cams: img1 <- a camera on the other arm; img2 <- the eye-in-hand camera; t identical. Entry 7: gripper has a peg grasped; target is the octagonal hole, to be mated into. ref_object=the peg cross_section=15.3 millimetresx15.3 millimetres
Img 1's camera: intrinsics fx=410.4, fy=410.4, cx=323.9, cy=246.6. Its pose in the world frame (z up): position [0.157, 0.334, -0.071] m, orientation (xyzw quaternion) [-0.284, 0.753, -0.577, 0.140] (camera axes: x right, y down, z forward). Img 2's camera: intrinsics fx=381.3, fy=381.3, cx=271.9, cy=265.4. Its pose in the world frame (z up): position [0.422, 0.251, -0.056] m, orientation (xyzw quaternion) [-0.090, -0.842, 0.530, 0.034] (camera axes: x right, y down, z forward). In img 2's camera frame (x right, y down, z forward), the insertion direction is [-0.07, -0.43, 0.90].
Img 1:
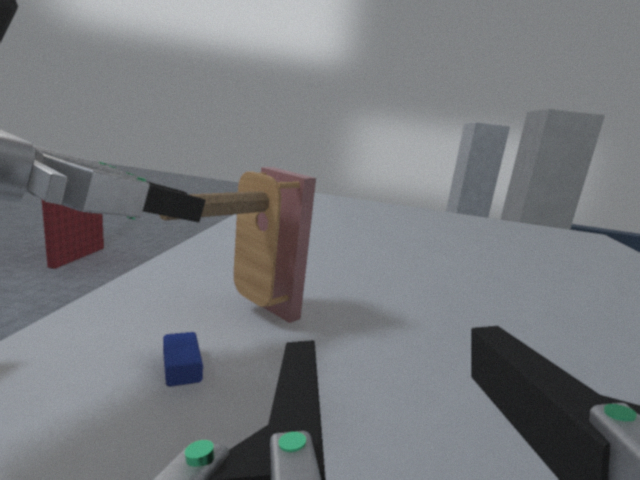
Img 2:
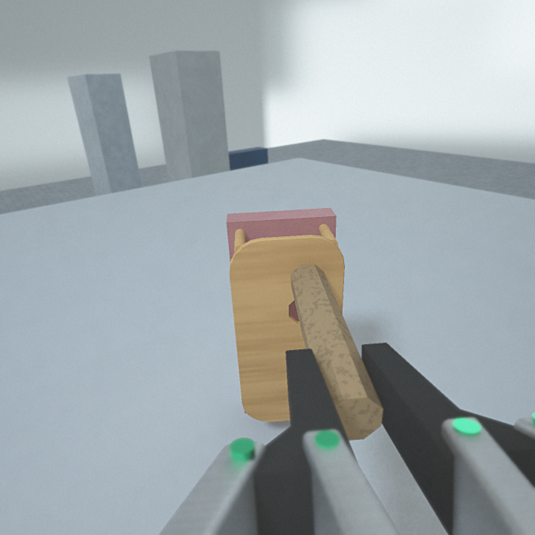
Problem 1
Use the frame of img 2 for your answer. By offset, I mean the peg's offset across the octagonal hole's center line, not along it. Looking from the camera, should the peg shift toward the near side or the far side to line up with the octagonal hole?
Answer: Far side

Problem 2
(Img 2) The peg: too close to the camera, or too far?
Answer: Too close

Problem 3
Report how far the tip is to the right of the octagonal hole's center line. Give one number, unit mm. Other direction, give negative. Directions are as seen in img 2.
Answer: +5

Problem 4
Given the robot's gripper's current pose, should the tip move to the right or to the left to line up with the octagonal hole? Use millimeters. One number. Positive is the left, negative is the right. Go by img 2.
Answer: +5

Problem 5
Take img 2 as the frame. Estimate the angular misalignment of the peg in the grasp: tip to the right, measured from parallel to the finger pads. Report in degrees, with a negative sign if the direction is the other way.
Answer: 0

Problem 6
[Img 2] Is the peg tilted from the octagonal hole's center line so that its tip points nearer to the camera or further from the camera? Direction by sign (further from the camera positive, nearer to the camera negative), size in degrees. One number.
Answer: 0
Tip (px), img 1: (262, 201)
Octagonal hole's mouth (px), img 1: (261, 222)
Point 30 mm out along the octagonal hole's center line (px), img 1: (230, 226)
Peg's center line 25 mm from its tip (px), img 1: (236, 203)
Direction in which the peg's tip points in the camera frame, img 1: [0.68, -0.13, 0.72]
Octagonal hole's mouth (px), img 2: (305, 310)
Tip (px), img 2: (307, 279)
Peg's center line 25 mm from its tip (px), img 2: (316, 307)
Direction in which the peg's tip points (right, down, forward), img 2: [-0.07, -0.43, 0.90]
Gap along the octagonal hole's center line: 1 mm
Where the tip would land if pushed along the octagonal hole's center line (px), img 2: (307, 278)
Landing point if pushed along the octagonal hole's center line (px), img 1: (263, 201)
